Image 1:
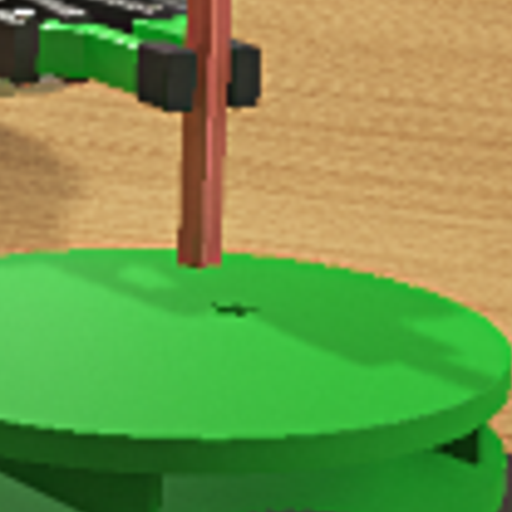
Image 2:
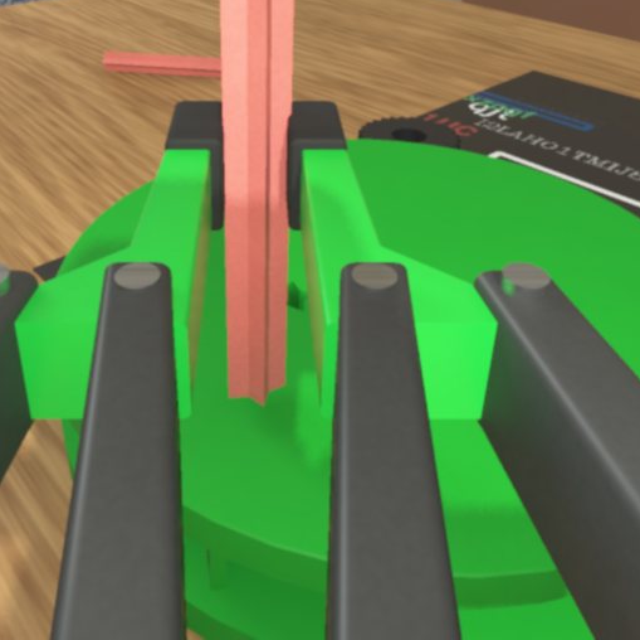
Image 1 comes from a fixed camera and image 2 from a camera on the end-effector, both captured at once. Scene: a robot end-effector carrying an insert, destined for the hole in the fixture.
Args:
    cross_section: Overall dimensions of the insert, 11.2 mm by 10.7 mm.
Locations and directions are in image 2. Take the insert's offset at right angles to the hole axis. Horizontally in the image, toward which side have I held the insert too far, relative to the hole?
The left.

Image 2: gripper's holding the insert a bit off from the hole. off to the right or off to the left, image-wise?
to the left

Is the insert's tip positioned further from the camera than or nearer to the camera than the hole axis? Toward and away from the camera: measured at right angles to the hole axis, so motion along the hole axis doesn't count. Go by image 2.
nearer

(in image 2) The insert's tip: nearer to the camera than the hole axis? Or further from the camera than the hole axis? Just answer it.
nearer

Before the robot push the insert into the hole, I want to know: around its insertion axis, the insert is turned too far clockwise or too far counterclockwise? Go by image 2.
Too far clockwise

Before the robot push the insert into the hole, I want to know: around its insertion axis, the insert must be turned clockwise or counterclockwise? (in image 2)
Counterclockwise
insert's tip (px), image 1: (197, 265)
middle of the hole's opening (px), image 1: (233, 310)
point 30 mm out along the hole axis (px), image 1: (238, 189)
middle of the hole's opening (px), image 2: (289, 296)
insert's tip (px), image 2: (254, 387)
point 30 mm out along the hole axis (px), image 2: (292, 181)
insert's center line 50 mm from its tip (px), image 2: (253, 149)
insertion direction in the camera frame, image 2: [0.00, 0.90, 0.43]
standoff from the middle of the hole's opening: 3 mm
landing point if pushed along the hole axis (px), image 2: (254, 397)
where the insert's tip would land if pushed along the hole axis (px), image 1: (197, 275)

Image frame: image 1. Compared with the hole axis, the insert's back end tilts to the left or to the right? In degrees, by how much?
0°
